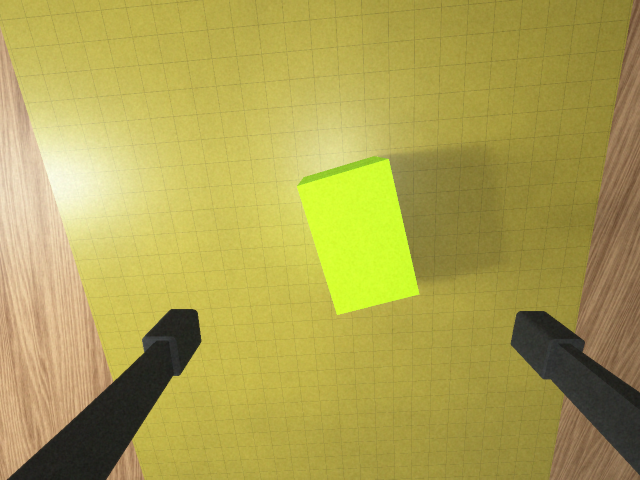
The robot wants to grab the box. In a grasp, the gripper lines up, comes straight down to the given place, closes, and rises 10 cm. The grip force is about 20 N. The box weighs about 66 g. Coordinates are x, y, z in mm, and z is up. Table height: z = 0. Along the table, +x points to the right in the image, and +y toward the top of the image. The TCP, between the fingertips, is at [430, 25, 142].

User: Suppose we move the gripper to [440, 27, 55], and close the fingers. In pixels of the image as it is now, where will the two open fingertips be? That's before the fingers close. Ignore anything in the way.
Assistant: [270, 245] and [448, 245]

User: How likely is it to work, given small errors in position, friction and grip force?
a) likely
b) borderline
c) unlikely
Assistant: b
